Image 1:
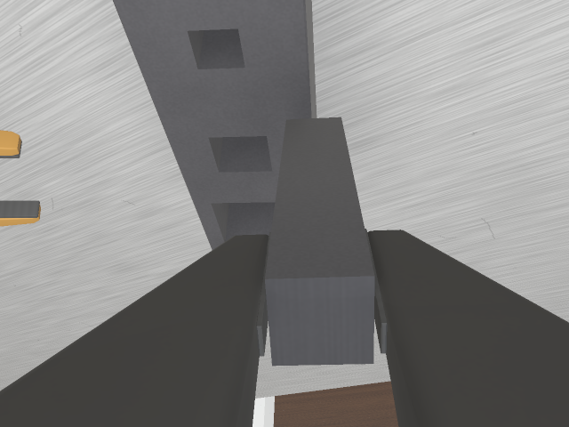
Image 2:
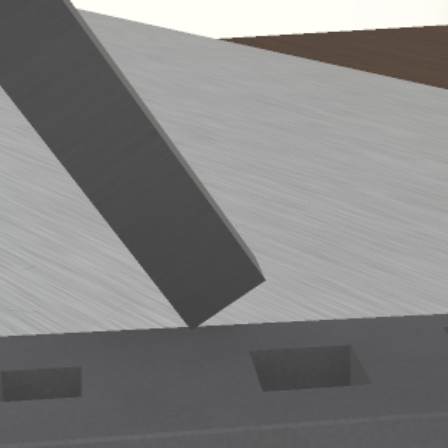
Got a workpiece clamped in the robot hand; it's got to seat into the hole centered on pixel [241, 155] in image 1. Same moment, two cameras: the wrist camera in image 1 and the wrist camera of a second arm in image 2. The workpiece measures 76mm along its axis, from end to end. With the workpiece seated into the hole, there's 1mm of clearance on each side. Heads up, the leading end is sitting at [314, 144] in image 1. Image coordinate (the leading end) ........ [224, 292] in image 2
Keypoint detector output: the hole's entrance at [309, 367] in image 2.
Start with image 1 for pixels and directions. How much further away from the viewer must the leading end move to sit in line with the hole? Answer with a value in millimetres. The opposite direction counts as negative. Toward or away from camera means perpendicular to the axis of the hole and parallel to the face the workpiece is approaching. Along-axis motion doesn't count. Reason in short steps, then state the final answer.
Image 1: leading end at [314, 144], hole at [241, 155]
Image 2: leading end at [224, 292], hole at [309, 367]
Let g be the gap along the axis, d the offset away from image 1's camera, and s the offset to the right in image 1
s ≈ 19.2 mm
In image 1 it looks -4.4 mm out along the axis: 0.79 g + 0.61 d - 0.05 s = -4.4
In image 2 it looks -13.3 mm across the axis (right is positive): 1.0 d - 0.05 s = -13.3
Solving: g = 5.2 mm, d = -12.3 mm
=> 12.3
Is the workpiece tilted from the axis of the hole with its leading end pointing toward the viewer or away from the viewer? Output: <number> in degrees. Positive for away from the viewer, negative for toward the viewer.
33
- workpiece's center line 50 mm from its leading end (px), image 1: [317, 233]
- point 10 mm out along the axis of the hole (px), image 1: [238, 184]
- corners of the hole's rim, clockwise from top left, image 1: [208, 137], [266, 136], [272, 171], [218, 172]
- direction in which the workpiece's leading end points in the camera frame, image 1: [0.04, -0.42, 0.91]
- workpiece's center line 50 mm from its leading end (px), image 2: [15, 14]
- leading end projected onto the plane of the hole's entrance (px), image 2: [225, 322]
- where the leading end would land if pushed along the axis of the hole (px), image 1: [314, 129]
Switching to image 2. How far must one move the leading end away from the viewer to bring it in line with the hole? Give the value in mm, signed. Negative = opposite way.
-19.1
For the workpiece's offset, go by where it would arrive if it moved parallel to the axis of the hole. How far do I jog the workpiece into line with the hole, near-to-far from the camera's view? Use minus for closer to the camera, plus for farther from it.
-19.1 mm
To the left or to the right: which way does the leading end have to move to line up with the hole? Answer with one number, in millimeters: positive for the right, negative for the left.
12.6
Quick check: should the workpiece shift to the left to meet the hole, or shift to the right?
It should shift to the right.
